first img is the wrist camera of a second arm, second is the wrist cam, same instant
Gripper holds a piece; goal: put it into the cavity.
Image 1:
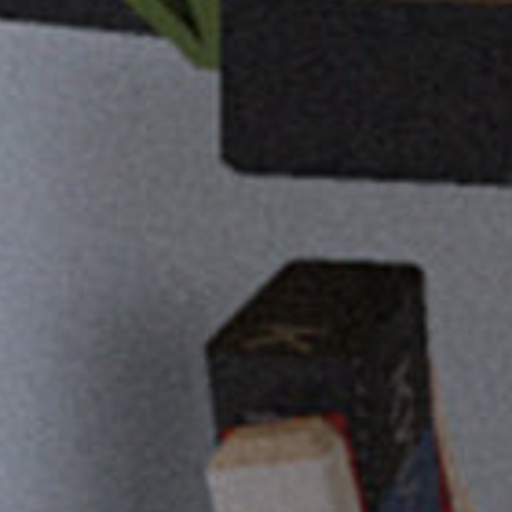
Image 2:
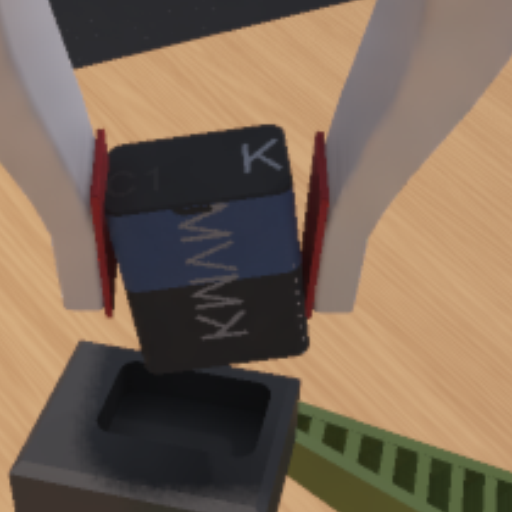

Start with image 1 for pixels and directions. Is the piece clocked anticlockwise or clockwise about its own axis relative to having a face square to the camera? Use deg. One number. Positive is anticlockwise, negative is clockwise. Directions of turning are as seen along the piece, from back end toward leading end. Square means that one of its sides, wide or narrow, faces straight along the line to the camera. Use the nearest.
22
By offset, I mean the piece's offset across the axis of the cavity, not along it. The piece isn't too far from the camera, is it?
No, it isn't.
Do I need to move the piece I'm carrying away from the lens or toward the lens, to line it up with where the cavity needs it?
I need to move it away from the lens.
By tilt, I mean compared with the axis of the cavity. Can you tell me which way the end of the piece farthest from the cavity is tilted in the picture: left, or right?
Right
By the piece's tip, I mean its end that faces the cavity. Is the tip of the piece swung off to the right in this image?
No.
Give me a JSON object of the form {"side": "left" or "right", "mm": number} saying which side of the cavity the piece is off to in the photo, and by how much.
{"side": "left", "mm": 4.2}
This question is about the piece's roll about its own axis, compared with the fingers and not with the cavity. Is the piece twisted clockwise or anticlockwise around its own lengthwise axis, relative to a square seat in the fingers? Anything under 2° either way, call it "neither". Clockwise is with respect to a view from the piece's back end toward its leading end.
Anticlockwise
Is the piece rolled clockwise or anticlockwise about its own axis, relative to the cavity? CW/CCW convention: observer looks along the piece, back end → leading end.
Anticlockwise
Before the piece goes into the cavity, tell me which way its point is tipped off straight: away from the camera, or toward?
Toward
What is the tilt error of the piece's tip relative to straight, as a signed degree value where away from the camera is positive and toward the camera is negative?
-7°
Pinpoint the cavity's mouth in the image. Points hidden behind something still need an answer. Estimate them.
(366, 154)
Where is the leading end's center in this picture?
(319, 302)
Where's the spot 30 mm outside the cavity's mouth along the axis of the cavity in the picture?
(356, 436)
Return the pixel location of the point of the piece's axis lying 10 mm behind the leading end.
(328, 393)
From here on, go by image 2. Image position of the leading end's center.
(225, 329)
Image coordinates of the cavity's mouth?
(185, 406)
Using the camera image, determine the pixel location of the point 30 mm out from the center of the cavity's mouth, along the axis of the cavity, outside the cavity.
(183, 254)
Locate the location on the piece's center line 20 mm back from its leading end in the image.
(206, 228)
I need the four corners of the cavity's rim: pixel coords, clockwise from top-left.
(124, 358), (274, 385), (252, 460), (91, 429)
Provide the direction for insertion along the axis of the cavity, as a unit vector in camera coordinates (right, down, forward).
[-0.01, 0.78, 0.62]
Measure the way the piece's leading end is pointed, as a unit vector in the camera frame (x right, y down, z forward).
[0.13, 0.72, 0.68]
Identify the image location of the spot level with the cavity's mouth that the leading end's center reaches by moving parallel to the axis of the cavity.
(223, 395)
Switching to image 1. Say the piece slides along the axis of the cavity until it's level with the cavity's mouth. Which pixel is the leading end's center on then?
(323, 161)
